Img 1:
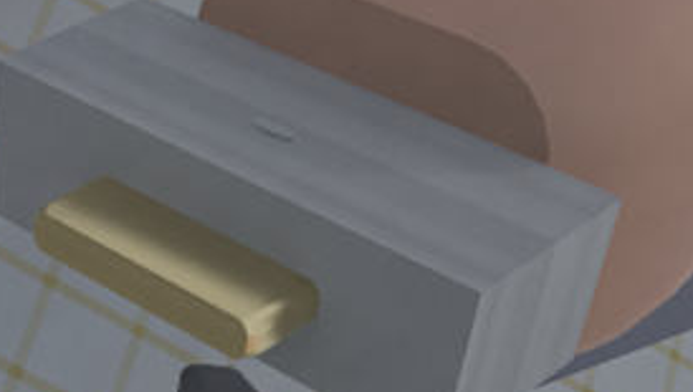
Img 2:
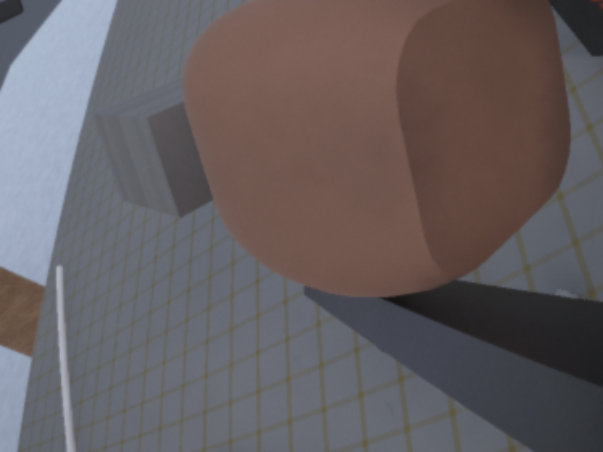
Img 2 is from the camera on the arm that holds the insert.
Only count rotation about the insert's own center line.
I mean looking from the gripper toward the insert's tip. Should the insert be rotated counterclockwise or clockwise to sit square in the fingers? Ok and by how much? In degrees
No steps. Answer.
Clockwise, 22°

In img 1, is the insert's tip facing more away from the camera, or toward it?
Toward
